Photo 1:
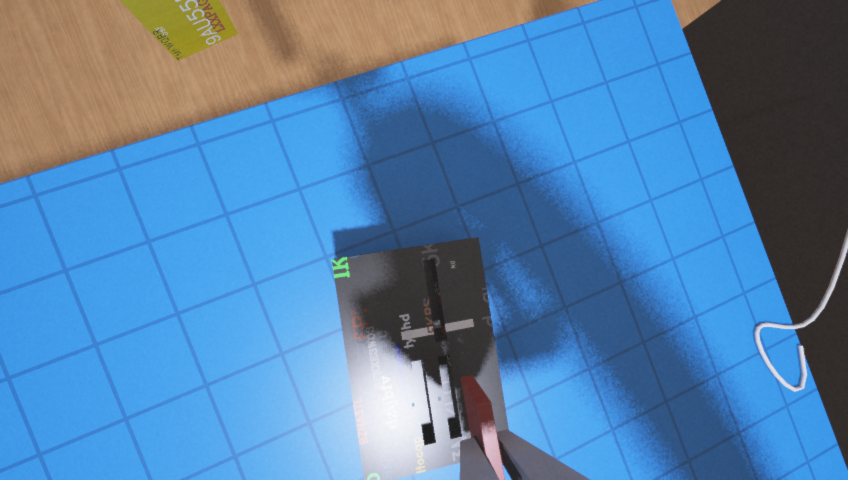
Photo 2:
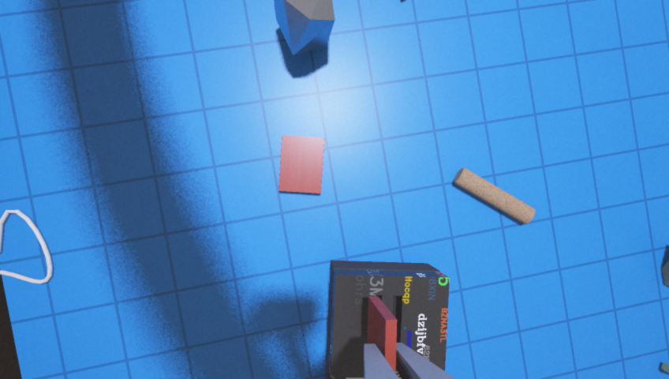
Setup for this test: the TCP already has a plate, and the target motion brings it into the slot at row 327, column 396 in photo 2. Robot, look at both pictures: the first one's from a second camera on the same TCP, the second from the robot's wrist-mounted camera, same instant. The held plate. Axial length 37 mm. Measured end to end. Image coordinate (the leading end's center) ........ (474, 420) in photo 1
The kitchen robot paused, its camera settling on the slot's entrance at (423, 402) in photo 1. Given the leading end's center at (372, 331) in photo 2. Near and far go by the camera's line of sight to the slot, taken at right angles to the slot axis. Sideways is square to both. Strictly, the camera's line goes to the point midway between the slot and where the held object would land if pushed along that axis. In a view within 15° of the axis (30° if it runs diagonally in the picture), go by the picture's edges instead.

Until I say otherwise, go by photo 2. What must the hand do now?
Swing the plate's back end 3.1° left, pivoting on its leading end. Shift the plate 16.7 mm right and 18.1 mm away from the camera. Then guide it straight in.

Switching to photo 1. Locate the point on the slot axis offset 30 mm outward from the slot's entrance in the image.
(432, 425)

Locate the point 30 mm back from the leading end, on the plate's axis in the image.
(489, 449)

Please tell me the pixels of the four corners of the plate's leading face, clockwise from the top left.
(460, 377), (472, 374), (487, 463), (476, 466)

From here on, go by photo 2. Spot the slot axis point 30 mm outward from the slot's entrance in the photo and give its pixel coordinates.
(409, 349)

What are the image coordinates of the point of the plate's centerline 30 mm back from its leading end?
(386, 356)

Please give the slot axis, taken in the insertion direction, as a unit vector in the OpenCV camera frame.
[-0.08, -0.01, 1.00]

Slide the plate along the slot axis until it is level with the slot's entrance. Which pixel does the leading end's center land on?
(366, 318)

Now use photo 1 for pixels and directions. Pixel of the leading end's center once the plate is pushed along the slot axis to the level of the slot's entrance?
(464, 405)
